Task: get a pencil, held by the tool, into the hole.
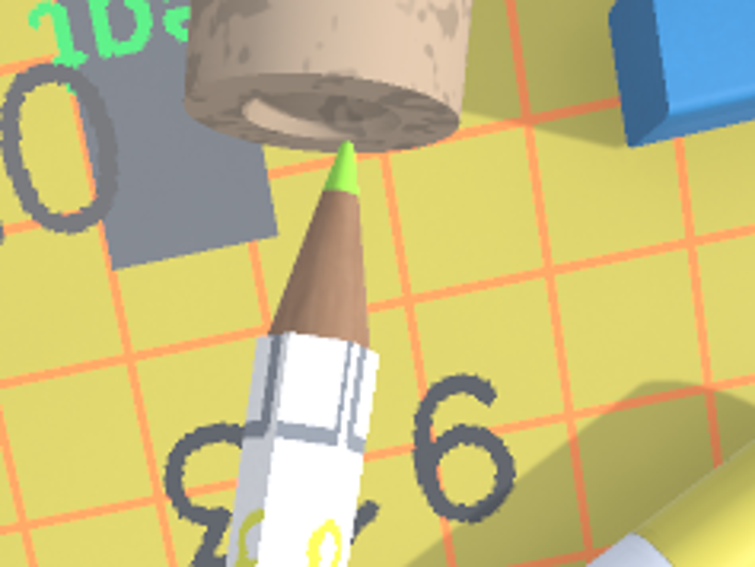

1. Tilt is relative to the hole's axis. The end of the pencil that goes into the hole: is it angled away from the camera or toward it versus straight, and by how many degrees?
Away from the camera, 3°

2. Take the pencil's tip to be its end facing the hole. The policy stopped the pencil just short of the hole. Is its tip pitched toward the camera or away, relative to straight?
Its tip is pitched away from the camera.

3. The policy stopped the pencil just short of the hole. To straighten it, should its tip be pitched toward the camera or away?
Its tip should be pitched toward the camera.

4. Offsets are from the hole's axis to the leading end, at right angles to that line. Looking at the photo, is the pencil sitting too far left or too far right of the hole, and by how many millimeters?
Too far right, 2.1 mm

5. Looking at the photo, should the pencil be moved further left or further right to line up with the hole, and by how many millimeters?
Further left, 2.1 mm

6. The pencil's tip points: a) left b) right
b

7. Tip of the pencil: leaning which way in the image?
Right
